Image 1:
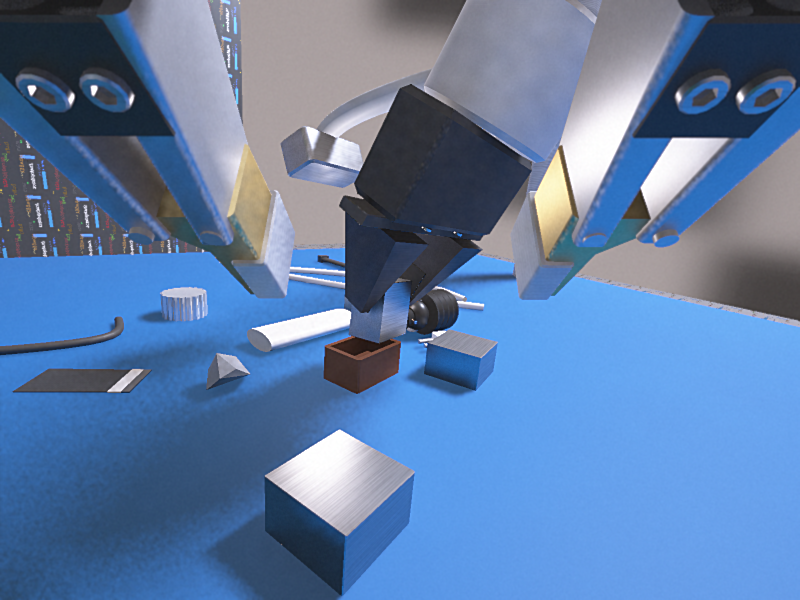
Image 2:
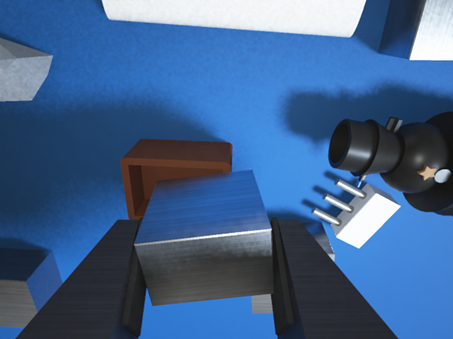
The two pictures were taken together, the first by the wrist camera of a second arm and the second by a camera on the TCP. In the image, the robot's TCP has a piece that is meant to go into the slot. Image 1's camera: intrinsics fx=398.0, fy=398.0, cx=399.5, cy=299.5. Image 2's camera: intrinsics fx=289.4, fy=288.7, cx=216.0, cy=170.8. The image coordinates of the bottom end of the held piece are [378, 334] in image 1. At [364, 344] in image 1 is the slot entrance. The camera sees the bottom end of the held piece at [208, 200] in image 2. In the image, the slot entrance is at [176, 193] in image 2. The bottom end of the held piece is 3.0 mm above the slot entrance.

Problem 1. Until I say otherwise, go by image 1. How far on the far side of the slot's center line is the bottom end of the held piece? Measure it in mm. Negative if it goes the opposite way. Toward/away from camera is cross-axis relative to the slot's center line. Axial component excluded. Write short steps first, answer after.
Image 1: leading end at [378, 334], slot at [364, 344]
Image 2: leading end at [208, 200], slot at [176, 193]
Let g be the gap along the axis, d the offset away from image 1's camera, and s the offset to the right in image 1
s ≈ 8.0 mm
In image 1 it looks 6.3 mm out along the axis: 0.93 g + 0.38 d - 0.01 s = 6.3
In image 2 it looks -1.9 mm out along the axis: 0.54 g - 0.73 d + 0.42 s = -1.9
Solving: g = 3.0 mm, d = 9.4 mm
Answer: 9.4
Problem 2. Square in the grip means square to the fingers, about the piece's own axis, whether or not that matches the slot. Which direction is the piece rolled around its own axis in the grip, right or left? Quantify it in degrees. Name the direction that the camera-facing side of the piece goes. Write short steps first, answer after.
Across its leading end, its midline runs from [363, 330] to [393, 338]
Square in the fingers, that would run from [365, 330] to [391, 338]
So it's rolled about 8° right
Answer: 8° right
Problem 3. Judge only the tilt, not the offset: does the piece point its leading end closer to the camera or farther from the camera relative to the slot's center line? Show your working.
If it were straight, the piece would be seen about 69° from end-on
It's seen about 75° from end-on
Its back end leans 75 - 69 = 6° farther from the camera, so its leading end points closer to the camera
Answer: Closer
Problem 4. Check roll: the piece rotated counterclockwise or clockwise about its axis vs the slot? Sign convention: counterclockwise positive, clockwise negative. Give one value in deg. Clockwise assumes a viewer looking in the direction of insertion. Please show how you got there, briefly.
Across its leading end, its midline runs from [363, 330] to [393, 338]
Matched to the slot, that would run from [365, 330] to [391, 338]
So it's rolled about 8° counterclockwise
Answer: 8
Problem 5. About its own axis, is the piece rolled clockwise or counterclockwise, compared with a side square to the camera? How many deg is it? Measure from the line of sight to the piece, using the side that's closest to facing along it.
29° clockwise
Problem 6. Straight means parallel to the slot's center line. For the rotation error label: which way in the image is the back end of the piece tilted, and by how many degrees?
Right, 3°
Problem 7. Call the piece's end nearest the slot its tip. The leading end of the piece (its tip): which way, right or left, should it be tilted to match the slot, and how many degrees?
Right, 3°
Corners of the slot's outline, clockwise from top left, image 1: [329, 346], [368, 332], [396, 342], [358, 357]
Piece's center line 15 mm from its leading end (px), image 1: [380, 310]
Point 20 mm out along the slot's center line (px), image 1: [366, 312]
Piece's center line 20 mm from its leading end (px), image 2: [208, 235]
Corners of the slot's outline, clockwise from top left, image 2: [127, 164], [222, 169], [221, 221], [134, 215]
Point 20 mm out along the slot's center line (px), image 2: [163, 226]
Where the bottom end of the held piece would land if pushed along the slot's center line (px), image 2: [209, 196]
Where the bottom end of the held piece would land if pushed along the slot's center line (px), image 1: [377, 339]
